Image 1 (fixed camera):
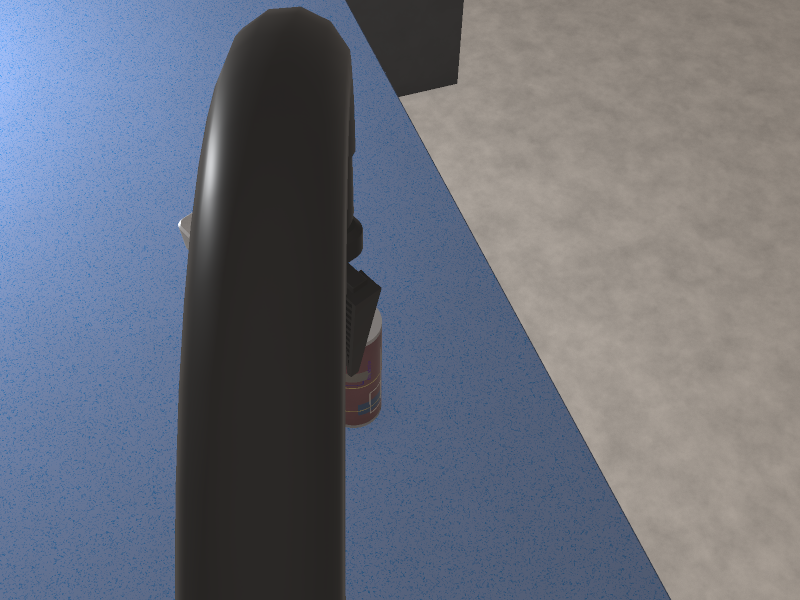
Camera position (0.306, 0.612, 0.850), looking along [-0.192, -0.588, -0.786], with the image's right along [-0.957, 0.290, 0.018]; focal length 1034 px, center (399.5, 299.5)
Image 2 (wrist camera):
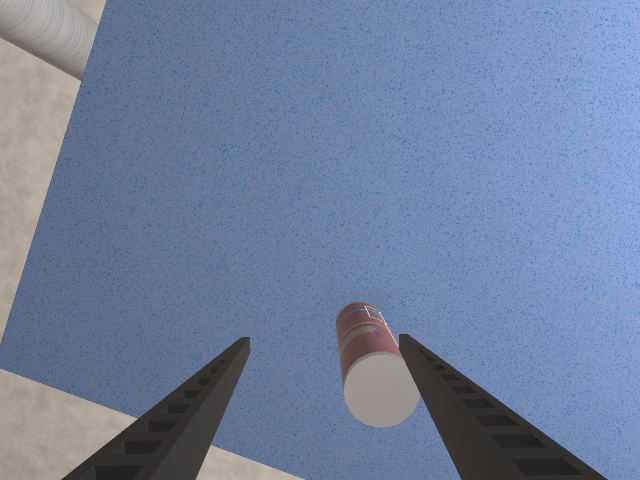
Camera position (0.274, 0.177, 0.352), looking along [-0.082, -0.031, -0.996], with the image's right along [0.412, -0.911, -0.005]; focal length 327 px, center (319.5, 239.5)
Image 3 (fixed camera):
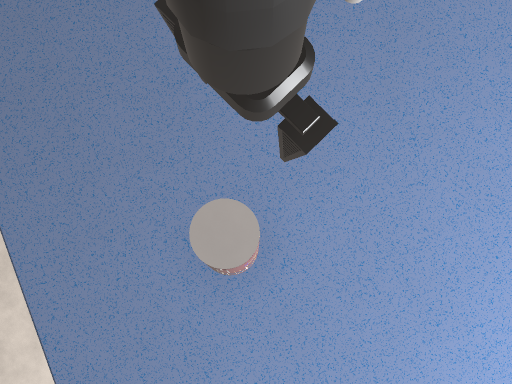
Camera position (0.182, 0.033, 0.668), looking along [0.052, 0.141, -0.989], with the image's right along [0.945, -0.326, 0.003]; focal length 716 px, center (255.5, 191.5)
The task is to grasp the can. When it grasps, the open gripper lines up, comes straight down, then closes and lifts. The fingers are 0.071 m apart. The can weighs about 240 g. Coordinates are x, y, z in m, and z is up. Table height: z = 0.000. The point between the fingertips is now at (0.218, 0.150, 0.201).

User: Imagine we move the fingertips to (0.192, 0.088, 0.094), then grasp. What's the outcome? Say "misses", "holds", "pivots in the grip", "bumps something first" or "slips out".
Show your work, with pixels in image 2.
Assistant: Open fingertips: (335, 349) and (423, 347)
Their height above the table: 0.094 m
Way in: clear.
The fingers overlap it by 0.040 m from their tips.
Width at the pads: 0.050 m
Once gripped, the pads press on it about 20° from head-on.
Weight: about 240 g
Center of mass: (368, 350), 0.014 m horizontally from the middle of where it's gripped
The pads can hold that.
Answer: holds
